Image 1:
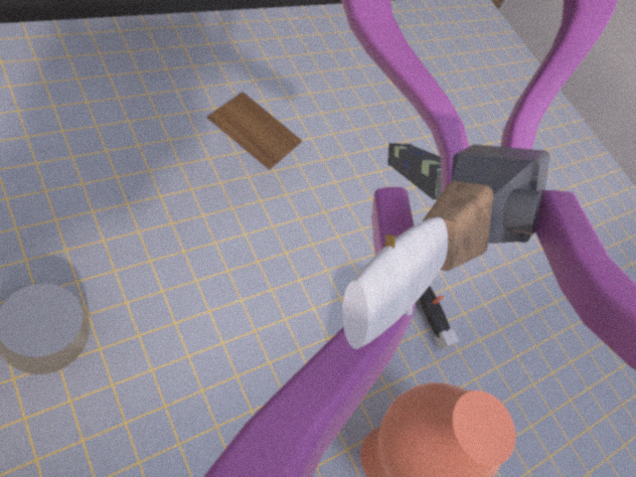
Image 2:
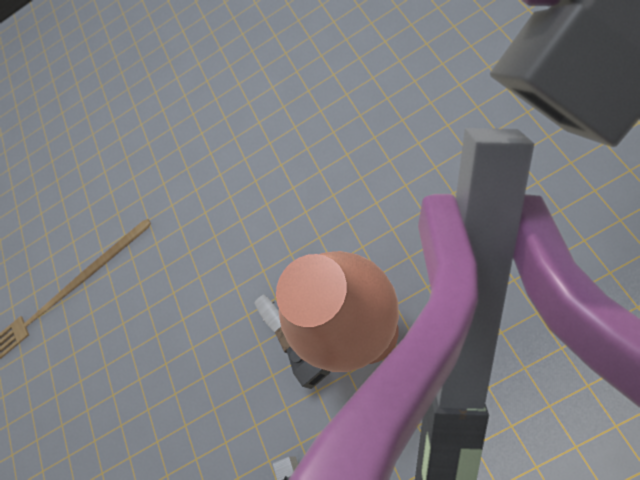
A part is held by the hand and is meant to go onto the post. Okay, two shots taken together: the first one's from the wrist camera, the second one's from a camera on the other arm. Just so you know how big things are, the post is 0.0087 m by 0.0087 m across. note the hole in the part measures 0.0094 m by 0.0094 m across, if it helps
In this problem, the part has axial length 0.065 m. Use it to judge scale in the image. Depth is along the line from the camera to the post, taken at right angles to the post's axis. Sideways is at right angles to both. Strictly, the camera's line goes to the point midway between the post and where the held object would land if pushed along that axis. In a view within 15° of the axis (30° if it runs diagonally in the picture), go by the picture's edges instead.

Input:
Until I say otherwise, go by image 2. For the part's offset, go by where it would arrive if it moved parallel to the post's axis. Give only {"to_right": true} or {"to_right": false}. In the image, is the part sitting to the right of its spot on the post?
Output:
{"to_right": true}
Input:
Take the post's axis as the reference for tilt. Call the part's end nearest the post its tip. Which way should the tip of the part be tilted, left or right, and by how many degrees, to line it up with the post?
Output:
Right, 28 degrees
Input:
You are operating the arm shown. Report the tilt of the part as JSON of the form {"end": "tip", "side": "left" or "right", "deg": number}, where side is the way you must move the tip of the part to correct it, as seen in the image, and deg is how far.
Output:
{"end": "tip", "side": "right", "deg": 28}
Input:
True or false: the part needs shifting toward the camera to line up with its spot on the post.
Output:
False
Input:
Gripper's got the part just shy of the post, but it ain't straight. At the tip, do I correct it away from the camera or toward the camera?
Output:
Away
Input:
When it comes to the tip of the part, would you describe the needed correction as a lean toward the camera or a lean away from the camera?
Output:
Away
